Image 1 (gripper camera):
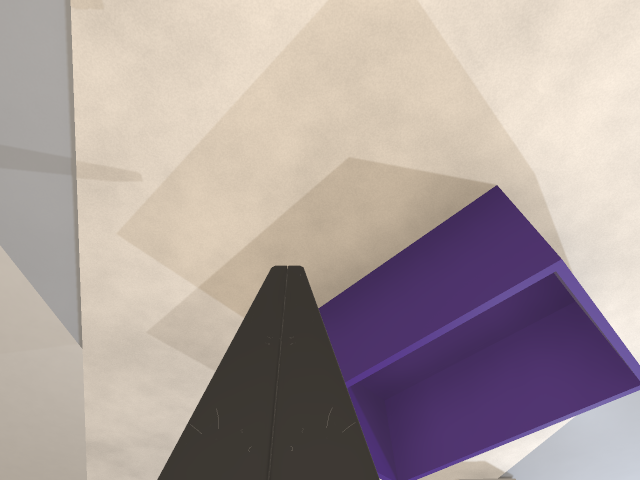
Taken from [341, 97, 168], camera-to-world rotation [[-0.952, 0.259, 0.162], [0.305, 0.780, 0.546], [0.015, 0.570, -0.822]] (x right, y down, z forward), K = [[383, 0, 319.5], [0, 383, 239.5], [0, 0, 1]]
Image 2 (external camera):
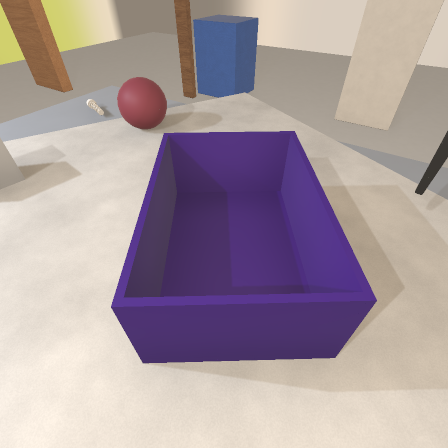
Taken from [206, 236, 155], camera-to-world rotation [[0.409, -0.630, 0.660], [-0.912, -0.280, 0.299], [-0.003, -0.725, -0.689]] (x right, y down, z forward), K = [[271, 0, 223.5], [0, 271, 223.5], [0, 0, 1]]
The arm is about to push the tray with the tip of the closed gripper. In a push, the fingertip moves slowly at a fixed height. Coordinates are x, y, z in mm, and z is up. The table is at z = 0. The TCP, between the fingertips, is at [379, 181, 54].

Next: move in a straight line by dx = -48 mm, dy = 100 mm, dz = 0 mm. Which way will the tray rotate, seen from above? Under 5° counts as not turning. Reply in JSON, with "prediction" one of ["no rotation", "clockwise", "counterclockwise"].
{"prediction": "no rotation"}

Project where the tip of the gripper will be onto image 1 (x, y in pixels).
[448, 392]

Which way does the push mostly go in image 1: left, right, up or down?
right

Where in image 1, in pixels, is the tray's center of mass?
[437, 344]

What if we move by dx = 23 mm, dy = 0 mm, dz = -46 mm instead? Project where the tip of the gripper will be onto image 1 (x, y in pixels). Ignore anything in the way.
[249, 220]

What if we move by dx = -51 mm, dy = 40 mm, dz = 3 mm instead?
[439, 316]

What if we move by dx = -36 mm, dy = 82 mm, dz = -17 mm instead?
[409, 348]
